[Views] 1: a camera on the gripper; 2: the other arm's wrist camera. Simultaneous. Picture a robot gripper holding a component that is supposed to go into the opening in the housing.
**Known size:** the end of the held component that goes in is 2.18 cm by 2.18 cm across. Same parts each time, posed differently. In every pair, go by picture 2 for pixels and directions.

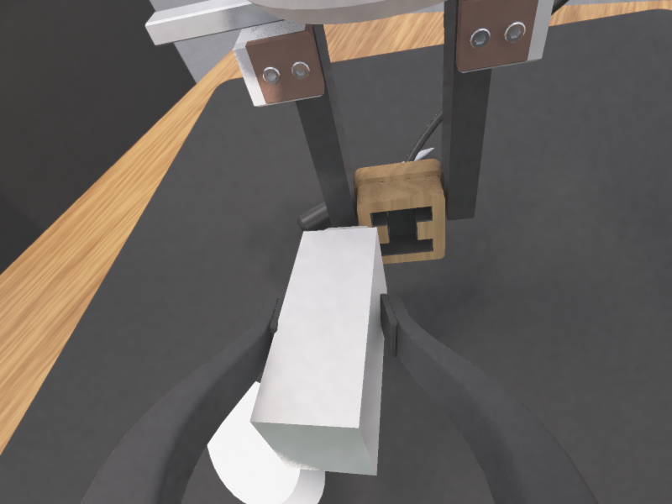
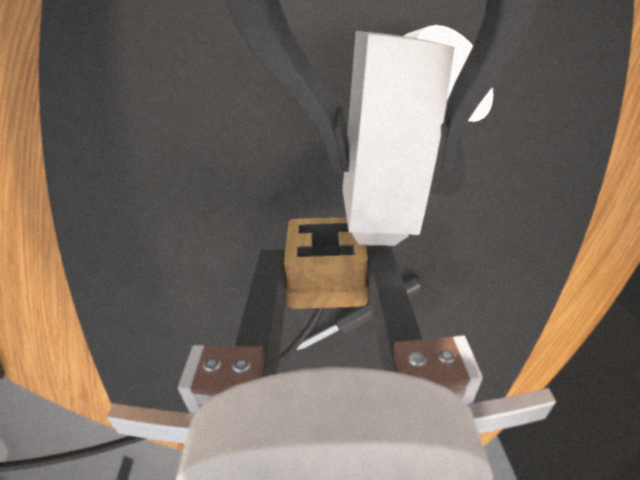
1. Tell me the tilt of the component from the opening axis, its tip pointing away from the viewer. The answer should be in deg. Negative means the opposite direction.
-2
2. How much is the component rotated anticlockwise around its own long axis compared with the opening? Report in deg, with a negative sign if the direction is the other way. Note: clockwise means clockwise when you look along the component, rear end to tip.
+1
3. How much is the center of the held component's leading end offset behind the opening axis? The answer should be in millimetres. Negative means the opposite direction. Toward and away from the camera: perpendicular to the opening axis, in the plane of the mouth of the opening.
+2.2
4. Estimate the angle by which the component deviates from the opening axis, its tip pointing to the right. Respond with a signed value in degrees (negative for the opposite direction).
-5
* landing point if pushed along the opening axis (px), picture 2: [374, 236]
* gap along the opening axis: 0.9 mm

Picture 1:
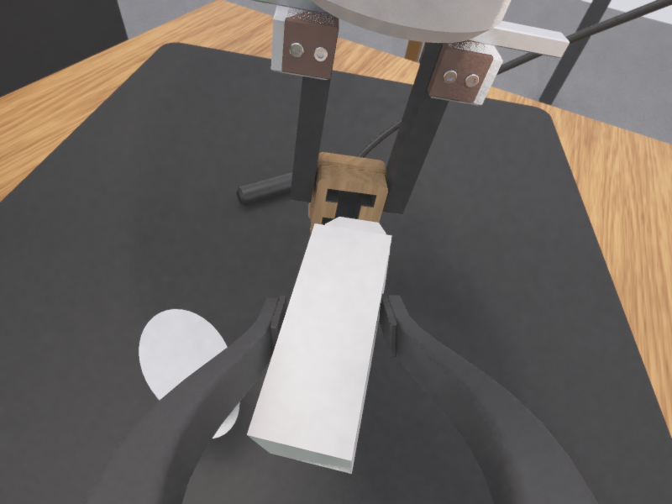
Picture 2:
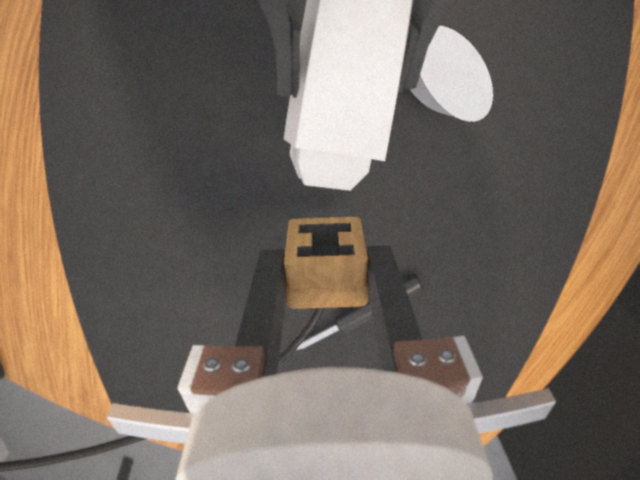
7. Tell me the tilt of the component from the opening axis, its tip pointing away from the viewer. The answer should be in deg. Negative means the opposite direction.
-17
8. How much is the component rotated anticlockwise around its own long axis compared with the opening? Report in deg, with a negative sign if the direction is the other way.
+10
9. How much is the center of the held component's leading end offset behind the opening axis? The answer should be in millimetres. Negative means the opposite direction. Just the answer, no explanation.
-14.7
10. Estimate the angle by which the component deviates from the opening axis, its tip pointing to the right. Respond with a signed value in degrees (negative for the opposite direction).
-11
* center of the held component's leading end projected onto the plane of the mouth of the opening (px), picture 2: [325, 261]
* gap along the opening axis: 33.5 mm

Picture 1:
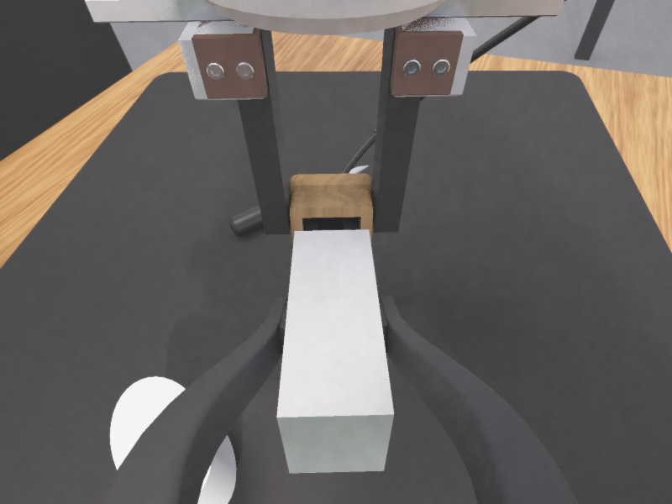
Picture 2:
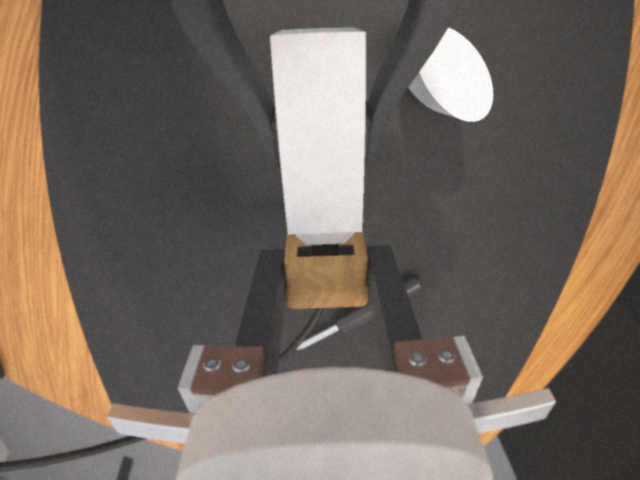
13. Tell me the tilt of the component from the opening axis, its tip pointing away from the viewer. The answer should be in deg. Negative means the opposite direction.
0
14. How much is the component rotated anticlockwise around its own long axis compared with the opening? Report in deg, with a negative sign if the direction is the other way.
0
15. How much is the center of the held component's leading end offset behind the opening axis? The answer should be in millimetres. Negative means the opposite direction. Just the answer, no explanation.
0.0
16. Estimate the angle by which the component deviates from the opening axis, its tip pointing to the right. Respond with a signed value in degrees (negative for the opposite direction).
0
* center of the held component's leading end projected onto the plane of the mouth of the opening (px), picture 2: [325, 238]
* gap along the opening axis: 2.8 mm

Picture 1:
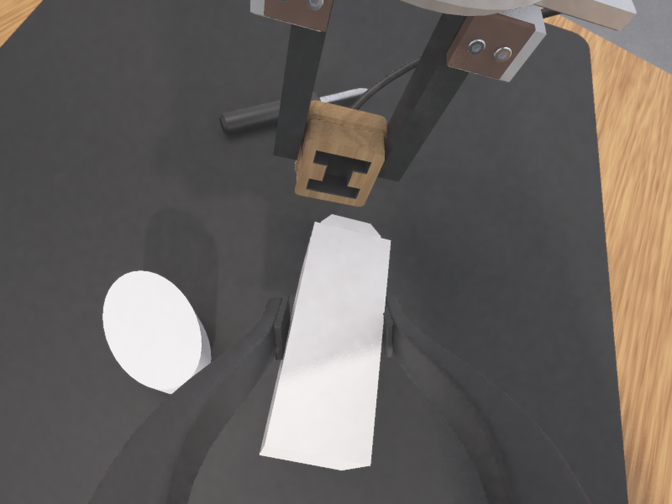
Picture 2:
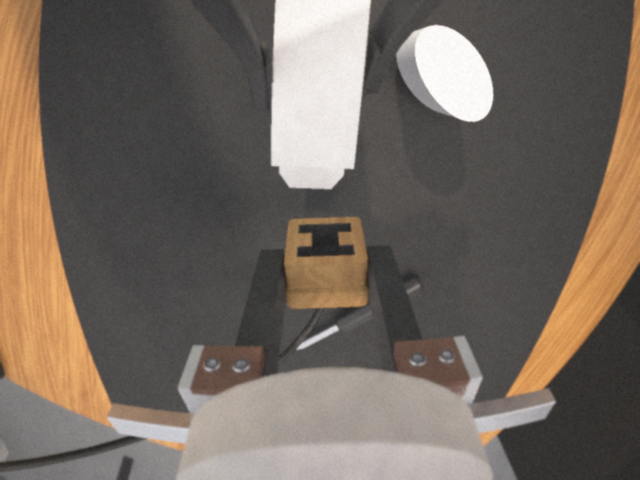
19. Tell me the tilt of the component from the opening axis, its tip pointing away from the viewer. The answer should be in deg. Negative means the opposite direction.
-3
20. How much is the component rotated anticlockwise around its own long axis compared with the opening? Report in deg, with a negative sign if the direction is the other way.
+2
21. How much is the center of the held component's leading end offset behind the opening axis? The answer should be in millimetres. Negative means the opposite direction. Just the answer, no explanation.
0.0
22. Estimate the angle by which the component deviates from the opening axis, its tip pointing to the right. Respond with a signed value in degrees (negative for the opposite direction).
-6
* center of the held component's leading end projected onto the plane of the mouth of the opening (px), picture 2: [313, 239]
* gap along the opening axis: 27.5 mm

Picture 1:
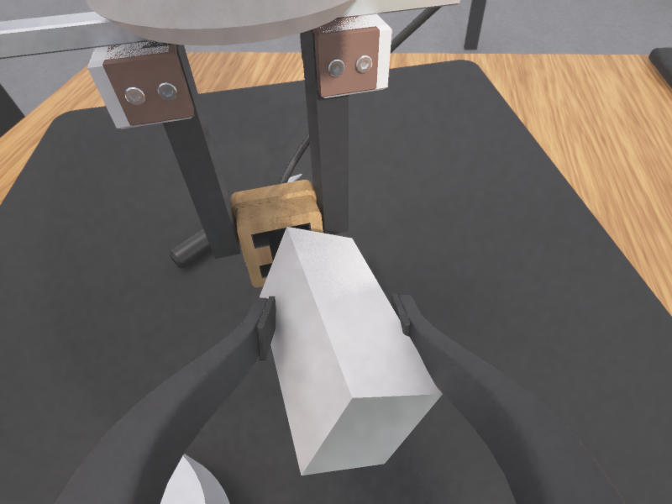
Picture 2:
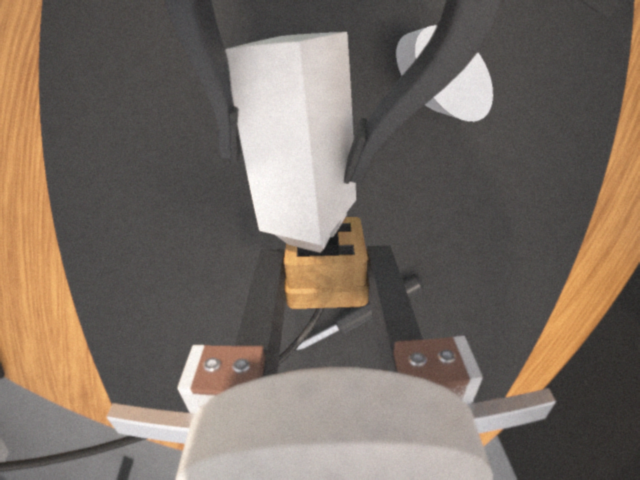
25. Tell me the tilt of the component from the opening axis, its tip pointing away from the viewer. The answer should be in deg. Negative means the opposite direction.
0
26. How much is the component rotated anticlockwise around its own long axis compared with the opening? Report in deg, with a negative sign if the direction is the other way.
-27
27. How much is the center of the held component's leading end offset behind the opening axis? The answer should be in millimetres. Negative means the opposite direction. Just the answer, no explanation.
-0.1
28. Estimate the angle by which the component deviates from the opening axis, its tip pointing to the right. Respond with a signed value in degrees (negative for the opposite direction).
+3
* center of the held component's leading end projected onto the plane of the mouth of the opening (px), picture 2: [312, 239]
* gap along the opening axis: 0.7 mm

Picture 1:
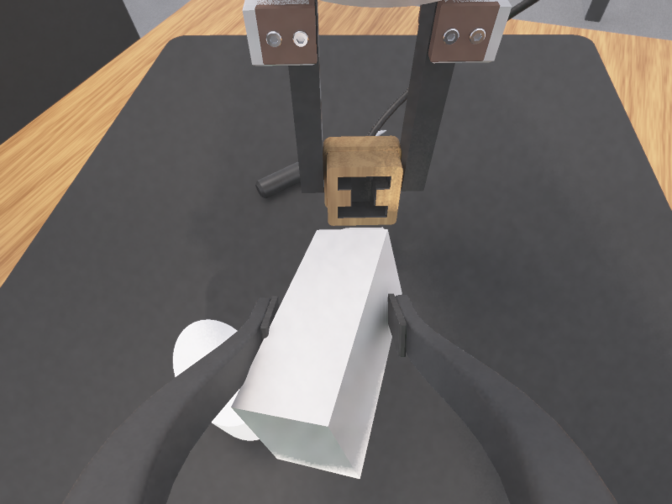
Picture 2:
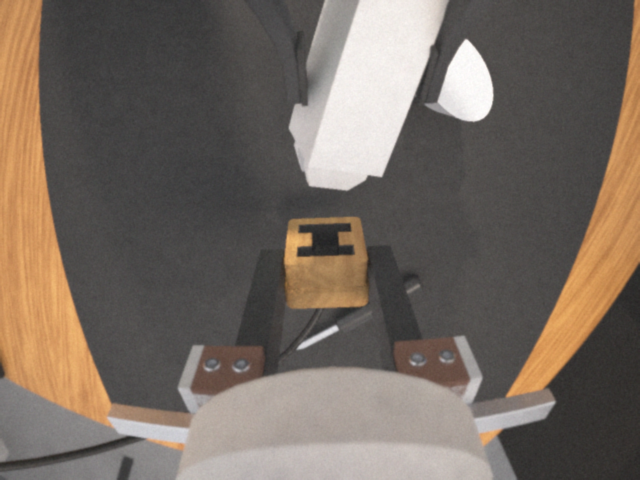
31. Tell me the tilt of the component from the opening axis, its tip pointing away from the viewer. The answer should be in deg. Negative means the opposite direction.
0
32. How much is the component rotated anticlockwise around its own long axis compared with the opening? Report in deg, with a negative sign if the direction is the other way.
+15
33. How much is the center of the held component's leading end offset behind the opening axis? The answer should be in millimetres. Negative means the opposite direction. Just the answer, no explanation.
0.0
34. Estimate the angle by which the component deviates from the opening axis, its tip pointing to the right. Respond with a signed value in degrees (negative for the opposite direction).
-18
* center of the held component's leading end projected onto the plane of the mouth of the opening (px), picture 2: [325, 238]
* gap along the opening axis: 28.0 mm
